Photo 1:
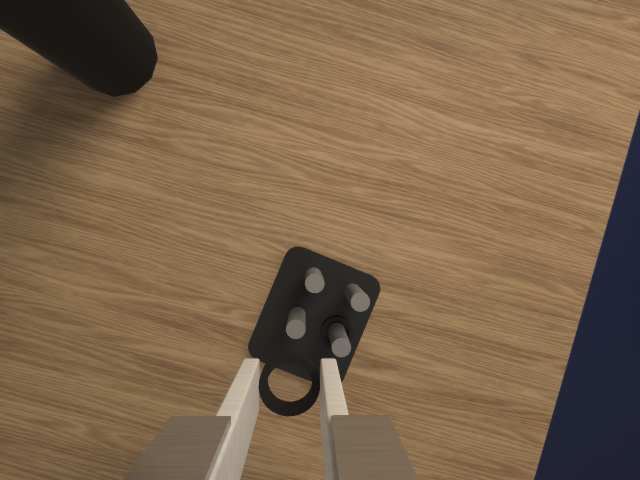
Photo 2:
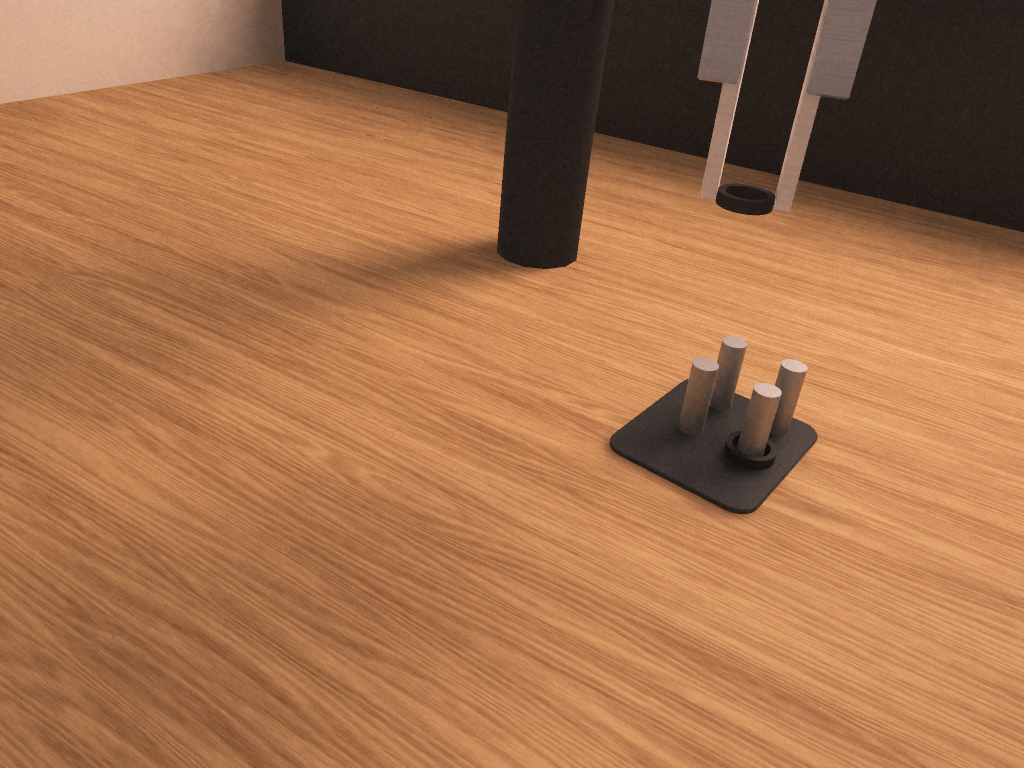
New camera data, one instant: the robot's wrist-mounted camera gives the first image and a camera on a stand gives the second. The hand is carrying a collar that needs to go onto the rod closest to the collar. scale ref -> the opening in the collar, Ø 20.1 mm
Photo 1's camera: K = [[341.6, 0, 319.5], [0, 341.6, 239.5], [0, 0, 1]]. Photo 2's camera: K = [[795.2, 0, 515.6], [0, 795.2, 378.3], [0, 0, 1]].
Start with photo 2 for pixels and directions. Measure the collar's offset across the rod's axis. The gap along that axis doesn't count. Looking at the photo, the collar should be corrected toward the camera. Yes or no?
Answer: Yes
